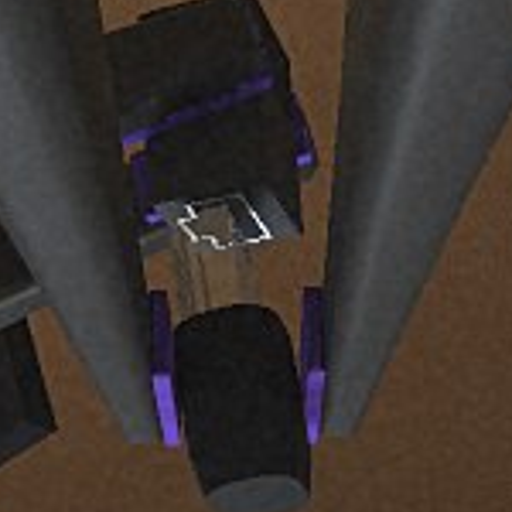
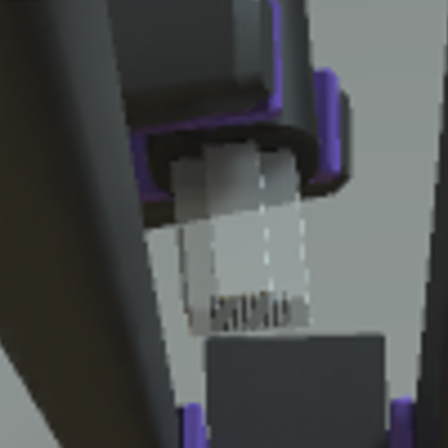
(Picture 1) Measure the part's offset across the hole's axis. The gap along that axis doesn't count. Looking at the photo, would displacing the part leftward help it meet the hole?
No
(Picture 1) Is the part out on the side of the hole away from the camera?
No
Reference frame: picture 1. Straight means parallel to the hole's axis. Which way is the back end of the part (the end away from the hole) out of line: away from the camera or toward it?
Toward it
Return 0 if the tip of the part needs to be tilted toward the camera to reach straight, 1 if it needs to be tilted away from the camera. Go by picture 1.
0
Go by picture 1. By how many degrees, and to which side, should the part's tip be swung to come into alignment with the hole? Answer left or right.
5 degrees, right
